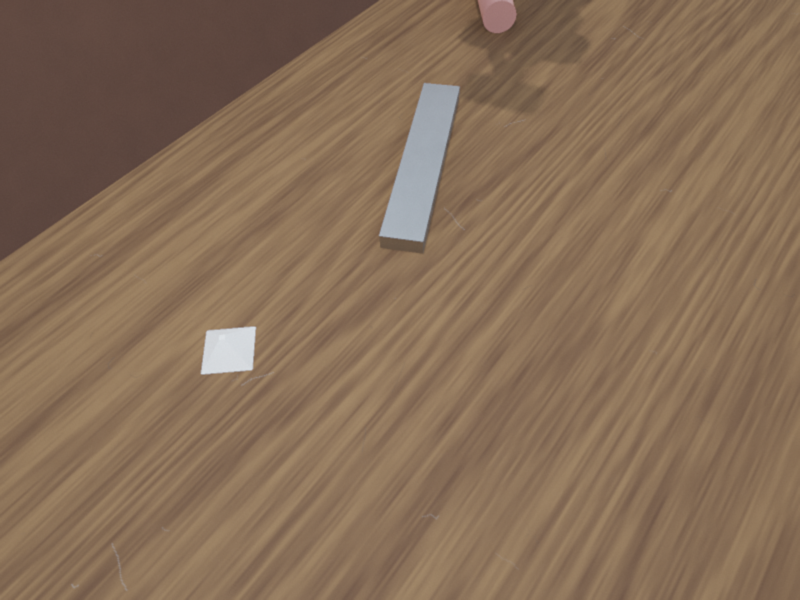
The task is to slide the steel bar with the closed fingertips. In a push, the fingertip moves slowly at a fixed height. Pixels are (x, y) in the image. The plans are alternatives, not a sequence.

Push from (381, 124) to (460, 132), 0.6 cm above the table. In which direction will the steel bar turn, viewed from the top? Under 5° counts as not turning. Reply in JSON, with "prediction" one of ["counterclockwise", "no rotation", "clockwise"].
{"prediction": "clockwise"}

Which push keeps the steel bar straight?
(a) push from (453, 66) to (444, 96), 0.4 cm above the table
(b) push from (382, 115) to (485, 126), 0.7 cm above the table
(a)

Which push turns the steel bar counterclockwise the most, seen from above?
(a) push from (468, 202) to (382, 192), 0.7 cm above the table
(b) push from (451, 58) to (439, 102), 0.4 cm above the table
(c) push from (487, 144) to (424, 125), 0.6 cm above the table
(c)

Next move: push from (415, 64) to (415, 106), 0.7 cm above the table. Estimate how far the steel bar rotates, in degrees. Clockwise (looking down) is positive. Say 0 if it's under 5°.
0

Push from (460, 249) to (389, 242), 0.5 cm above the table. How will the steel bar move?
It slides, and turns clockwise by about 15° (seen from above).

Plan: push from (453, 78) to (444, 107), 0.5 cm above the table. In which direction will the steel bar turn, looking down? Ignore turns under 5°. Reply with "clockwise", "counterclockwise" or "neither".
neither
